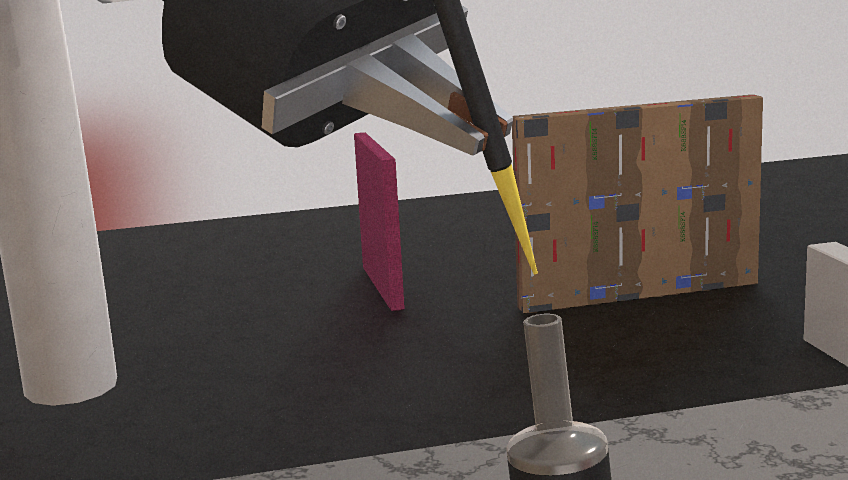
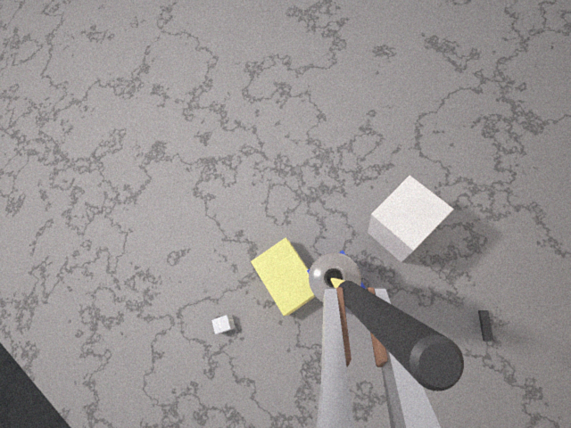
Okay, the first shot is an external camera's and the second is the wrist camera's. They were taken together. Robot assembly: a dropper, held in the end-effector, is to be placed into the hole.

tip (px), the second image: [332, 279]
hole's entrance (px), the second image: [333, 277]
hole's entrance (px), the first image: [542, 319]
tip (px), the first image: [535, 273]
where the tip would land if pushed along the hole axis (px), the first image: [540, 319]
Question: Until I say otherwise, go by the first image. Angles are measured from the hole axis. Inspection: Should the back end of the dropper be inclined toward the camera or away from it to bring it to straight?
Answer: The back end should be inclined 3° away from the camera.
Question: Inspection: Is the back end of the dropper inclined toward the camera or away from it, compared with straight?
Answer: The back end is inclined 3° toward the camera.
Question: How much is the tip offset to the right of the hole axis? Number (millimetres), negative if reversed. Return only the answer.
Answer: -1
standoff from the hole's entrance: 17 mm
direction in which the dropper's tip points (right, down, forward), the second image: [0.00, 0.09, 1.00]
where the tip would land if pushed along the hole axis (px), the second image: [333, 279]
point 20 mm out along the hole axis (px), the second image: [332, 277]
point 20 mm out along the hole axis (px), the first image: [536, 265]
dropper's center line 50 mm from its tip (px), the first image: [491, 139]
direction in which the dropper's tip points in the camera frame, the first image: [0.32, 0.91, 0.27]
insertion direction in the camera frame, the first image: [0.13, 0.96, 0.25]
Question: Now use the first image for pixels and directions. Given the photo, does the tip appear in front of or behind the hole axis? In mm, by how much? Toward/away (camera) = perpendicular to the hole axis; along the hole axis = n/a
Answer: behind, 1 mm
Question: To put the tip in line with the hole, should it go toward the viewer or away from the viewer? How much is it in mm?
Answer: toward, 1 mm
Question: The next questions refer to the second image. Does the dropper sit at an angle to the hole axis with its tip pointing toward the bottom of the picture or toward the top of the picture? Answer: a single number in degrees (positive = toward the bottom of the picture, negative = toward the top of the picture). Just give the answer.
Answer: -7
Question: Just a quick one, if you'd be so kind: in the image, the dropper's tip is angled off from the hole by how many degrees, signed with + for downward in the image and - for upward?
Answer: -7°
